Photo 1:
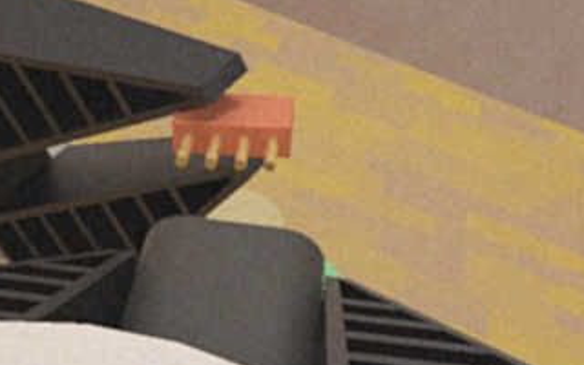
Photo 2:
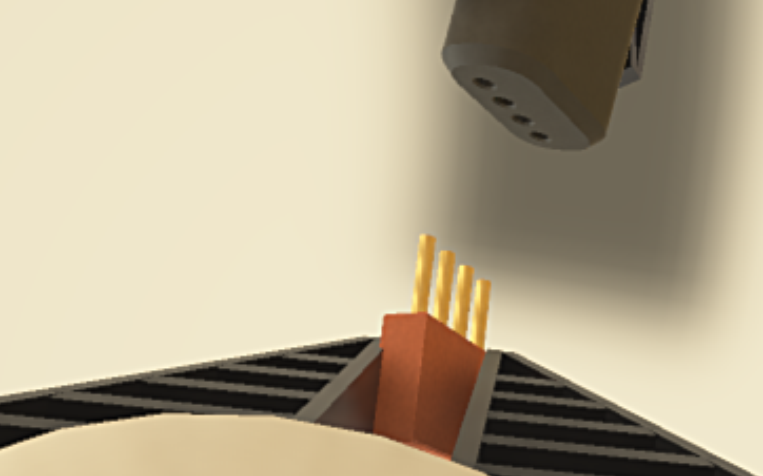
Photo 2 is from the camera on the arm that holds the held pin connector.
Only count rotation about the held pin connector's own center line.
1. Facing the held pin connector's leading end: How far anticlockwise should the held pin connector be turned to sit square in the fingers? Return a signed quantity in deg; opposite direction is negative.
26.5

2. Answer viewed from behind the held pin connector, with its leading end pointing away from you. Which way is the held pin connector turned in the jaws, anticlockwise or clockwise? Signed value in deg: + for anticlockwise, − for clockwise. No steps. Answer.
26.5

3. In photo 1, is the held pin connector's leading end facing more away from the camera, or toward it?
toward
